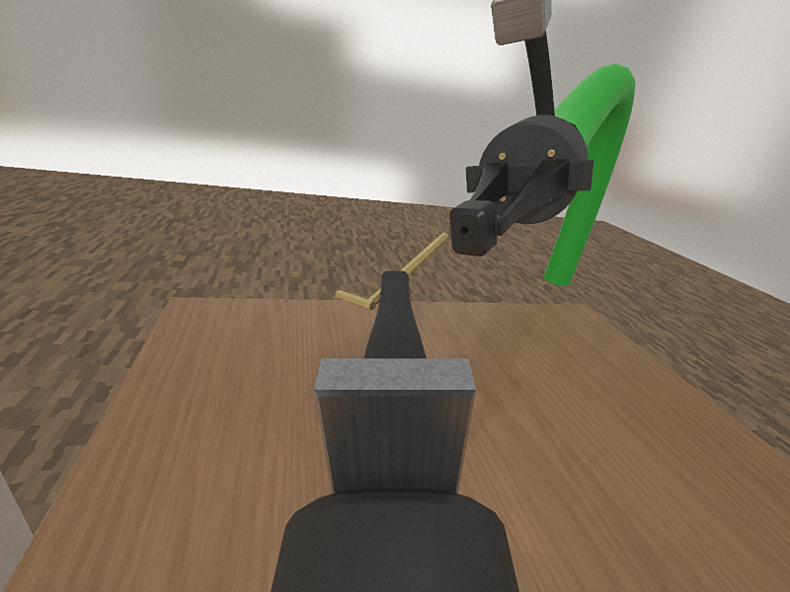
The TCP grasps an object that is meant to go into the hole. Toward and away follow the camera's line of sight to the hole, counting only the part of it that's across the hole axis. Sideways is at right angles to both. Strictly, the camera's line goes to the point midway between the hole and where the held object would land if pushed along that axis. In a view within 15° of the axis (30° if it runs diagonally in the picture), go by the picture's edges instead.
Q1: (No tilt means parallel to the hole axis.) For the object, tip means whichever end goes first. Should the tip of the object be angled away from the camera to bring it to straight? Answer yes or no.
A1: yes
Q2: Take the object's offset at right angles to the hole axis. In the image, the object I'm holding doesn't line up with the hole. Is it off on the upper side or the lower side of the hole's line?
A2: upper
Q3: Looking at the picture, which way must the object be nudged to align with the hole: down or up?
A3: Down
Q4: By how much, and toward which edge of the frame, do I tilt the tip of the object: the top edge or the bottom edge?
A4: 5° toward the bottom edge
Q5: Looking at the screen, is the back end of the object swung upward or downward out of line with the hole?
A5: downward
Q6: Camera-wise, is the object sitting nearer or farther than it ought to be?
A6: farther
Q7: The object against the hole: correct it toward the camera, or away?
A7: toward the camera
